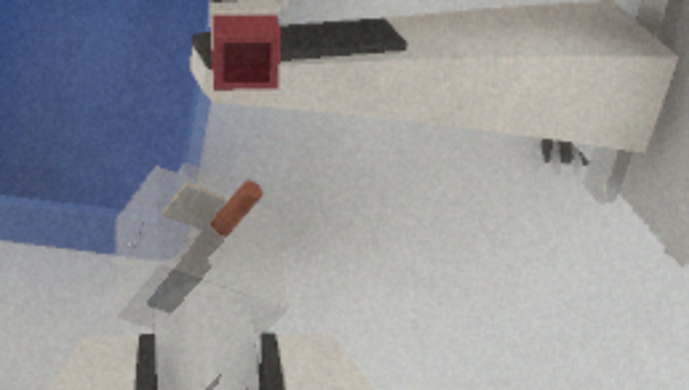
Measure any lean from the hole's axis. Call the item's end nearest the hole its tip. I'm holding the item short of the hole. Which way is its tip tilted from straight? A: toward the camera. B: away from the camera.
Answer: A

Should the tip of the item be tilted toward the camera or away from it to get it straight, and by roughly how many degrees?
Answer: Away from the camera, 6°

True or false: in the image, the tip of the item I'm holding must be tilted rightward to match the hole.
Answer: True

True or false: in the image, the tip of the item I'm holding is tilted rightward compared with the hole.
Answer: False

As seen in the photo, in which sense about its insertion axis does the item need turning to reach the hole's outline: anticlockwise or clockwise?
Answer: anticlockwise

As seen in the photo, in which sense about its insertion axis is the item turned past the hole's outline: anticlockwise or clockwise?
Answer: clockwise

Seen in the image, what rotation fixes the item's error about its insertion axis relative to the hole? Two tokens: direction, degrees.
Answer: anticlockwise 31

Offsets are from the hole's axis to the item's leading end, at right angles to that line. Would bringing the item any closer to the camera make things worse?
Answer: No

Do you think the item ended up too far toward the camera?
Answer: No

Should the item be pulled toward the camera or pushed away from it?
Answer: pulled

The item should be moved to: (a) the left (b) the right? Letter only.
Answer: b

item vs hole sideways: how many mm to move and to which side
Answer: 9.8 mm, right
